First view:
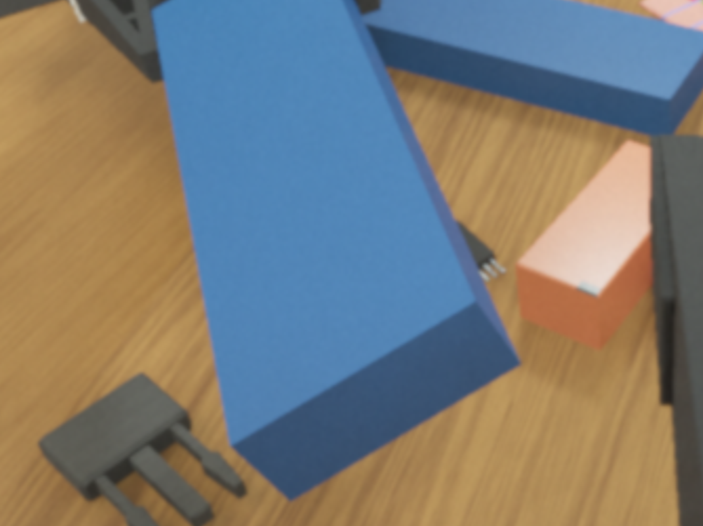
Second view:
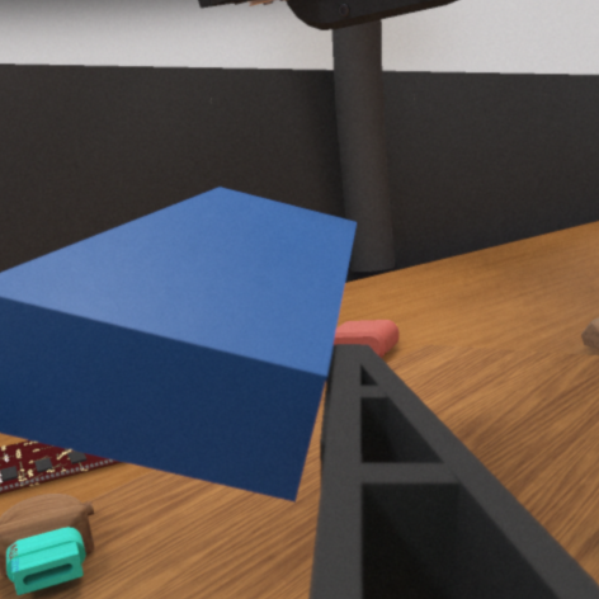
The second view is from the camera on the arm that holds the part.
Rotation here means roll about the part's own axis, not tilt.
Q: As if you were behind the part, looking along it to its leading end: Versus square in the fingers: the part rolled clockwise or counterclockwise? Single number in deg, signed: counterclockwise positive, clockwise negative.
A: -14
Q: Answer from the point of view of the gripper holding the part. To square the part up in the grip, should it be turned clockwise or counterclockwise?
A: Counterclockwise
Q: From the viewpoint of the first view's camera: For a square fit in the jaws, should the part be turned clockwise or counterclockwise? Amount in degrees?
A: Clockwise, 14 degrees
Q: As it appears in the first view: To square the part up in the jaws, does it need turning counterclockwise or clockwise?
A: Clockwise
